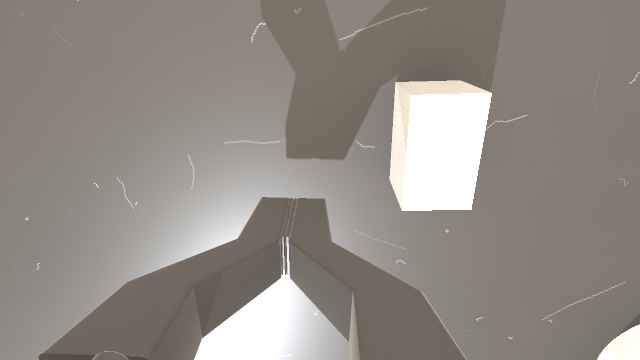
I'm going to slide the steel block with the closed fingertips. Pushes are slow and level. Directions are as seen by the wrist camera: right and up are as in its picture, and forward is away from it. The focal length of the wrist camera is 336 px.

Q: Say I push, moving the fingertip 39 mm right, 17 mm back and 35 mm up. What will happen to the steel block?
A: It slides, and turns clockwise by about 30° (seen from above).

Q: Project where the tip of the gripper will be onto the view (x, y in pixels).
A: [436, 90]

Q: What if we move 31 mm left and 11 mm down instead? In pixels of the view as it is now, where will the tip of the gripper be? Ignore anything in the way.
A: [193, 250]

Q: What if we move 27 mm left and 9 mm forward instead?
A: [215, 212]

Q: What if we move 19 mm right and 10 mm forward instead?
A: [351, 212]

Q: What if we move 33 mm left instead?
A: [189, 215]
